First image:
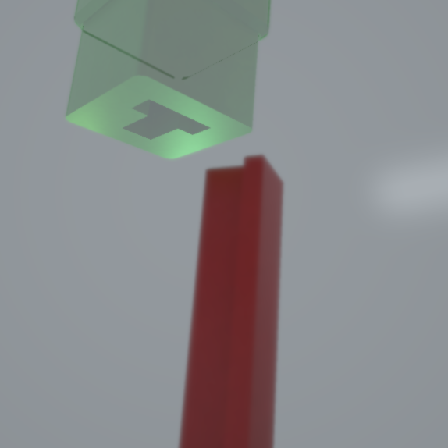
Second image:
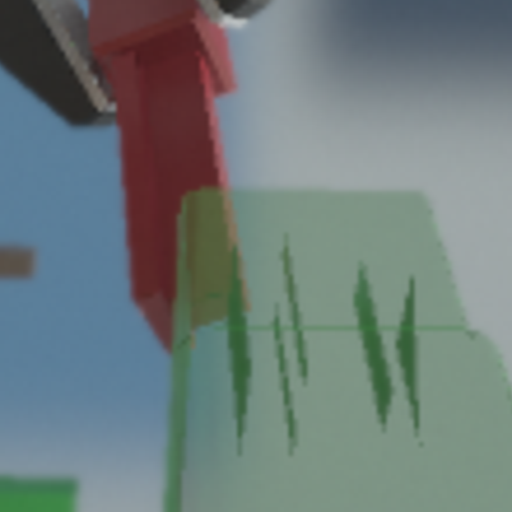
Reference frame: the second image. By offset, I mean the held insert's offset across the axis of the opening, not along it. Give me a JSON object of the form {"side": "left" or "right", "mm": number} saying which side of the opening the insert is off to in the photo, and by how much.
{"side": "left", "mm": 9.2}
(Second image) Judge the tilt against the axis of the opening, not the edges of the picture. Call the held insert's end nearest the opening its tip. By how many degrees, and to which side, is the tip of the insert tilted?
2° to the right
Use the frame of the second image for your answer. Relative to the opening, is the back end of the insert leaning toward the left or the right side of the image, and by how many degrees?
Toward the left side, 2 degrees
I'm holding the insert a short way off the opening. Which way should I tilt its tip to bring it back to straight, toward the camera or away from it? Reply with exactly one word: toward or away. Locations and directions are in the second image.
toward
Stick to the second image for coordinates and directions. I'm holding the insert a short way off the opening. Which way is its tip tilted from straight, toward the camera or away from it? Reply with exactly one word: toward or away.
away
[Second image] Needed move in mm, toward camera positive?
9.1 mm
